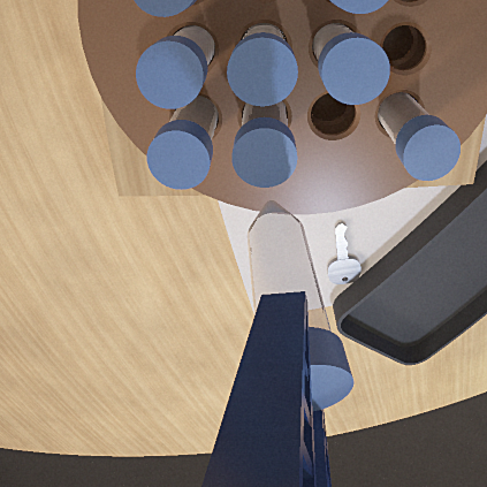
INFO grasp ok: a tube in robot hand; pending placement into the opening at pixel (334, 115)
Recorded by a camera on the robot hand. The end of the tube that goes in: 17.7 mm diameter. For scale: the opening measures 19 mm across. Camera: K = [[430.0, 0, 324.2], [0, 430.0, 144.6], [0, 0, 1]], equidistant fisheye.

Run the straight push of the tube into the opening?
No. Tilt the tube's back end 3.4° left and 4.2° towards the camera, pivoting on its tip. Move the tube 29 mm right and 11 mm towards the camera. Then slide it straight in.
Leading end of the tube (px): (271, 205)
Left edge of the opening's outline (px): (311, 120)
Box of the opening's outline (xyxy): [311, 93, 356, 136]
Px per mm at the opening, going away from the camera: 2.3
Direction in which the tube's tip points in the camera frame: [-0.20, -0.45, 0.87]
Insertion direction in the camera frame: [-0.13, -0.40, 0.91]
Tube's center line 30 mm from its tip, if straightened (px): (273, 262)
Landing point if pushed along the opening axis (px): (269, 153)
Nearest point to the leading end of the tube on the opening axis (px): (352, 159)
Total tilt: 5.4°
